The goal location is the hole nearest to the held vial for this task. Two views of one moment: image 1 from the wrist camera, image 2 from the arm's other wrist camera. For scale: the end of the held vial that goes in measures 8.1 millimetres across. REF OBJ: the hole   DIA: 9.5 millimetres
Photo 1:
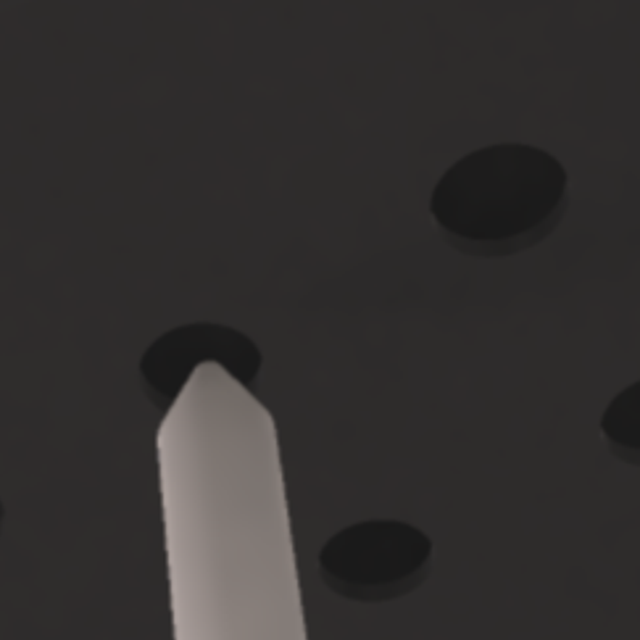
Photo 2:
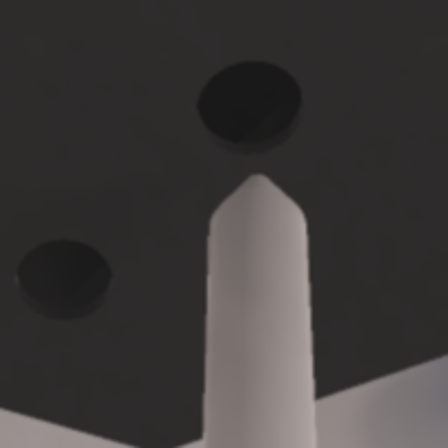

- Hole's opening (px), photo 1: x=200, y=372
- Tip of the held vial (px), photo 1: x=208, y=372
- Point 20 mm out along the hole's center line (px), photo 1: x=206, y=556
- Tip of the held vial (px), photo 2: x=257, y=184
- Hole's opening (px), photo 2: x=249, y=108
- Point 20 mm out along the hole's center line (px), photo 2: x=262, y=227
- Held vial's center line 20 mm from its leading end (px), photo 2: x=258, y=319
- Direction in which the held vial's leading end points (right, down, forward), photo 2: [0.15, -0.64, 0.75]
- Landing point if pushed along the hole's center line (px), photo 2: x=253, y=152
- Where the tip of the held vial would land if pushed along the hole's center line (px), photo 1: x=206, y=324

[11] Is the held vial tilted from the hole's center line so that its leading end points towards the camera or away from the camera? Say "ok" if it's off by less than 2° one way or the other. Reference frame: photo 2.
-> ok

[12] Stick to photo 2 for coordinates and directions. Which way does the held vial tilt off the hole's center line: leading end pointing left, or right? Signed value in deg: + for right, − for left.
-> 2.8

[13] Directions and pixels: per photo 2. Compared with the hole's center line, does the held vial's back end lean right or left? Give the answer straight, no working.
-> Left

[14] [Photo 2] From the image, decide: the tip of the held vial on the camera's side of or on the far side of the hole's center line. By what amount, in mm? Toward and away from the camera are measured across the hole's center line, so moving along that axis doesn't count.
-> 4.5 mm to the far side

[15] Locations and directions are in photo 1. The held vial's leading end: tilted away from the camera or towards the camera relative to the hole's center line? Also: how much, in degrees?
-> 1.2° away

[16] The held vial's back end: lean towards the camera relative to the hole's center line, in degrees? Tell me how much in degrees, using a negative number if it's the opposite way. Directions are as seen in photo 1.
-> 1.2
